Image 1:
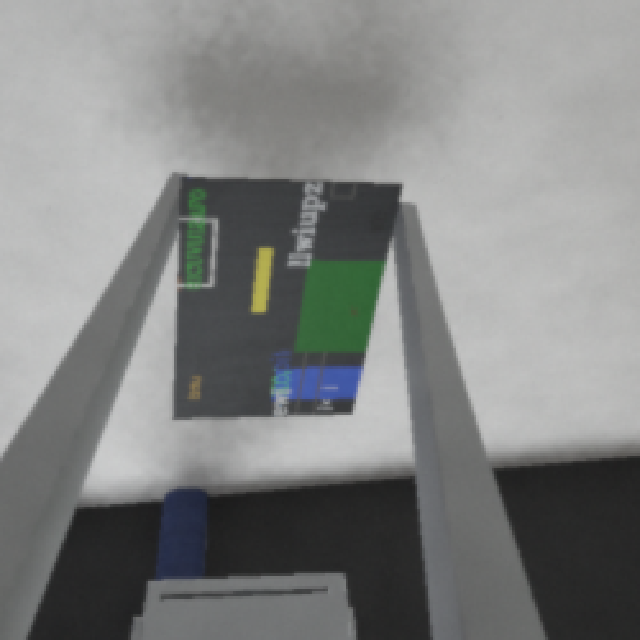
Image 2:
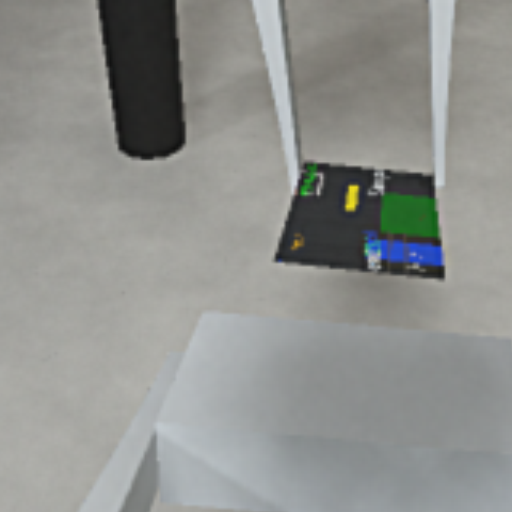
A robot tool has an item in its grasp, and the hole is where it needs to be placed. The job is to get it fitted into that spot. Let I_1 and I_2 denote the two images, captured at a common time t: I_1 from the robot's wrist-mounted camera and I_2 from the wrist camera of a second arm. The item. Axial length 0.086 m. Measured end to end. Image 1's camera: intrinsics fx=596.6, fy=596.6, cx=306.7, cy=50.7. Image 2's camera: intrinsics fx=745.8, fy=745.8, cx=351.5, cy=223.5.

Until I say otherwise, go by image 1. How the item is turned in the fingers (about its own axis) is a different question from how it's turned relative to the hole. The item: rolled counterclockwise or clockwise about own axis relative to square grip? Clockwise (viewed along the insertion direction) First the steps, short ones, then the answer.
Across its tip, its midline runs from [177, 418] to [348, 413]
Square in the fingers, that would run from [179, 404] to [349, 427]
So it's rolled about 10° counterclockwise
Final answer: counterclockwise

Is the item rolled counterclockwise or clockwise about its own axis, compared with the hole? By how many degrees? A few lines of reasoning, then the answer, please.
Across its tip, its midline runs from [177, 418] to [348, 413]
Matched to the hole, that would run from [177, 416] to [348, 415]
So it's rolled about 1° counterclockwise
Final answer: counterclockwise, 1 degree

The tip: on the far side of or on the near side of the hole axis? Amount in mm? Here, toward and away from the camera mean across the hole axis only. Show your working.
Image 1: tip at [264, 416], hole at [245, 593]
Image 2: tip at [359, 270], hole at [347, 375]
Let g be the gap along the axis, d the offset away from image 1's camera, and s the offset to the right in image 1
s ≈ -1.5 mm
In image 1 it looks 39.2 mm out along the axis: 0.4 g + 0.92 d + 0.01 s = 39.2
In image 2 it looks 32.6 mm out along the axis: 0.61 g - 0.78 d + 0.13 s = 32.6
Solving: g = 69.6 mm, d = 12.4 mm
Final answer: far side, 12.4 mm
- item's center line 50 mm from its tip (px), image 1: [280, 291]
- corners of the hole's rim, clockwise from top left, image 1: [164, 594], [323, 587], [324, 592], [163, 599]
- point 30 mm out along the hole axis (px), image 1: [252, 540]
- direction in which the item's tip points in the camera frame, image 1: [-0.12, 0.91, 0.40]
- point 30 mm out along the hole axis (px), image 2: [354, 303]
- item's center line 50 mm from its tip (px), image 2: [365, 204]
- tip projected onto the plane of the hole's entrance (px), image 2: [346, 419]
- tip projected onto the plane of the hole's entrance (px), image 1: [247, 548]

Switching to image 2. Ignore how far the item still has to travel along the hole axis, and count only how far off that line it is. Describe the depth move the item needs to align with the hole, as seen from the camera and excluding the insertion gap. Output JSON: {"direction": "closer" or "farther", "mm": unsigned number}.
{"direction": "closer", "mm": 12.4}

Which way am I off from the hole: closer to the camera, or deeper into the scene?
Deeper into the scene.
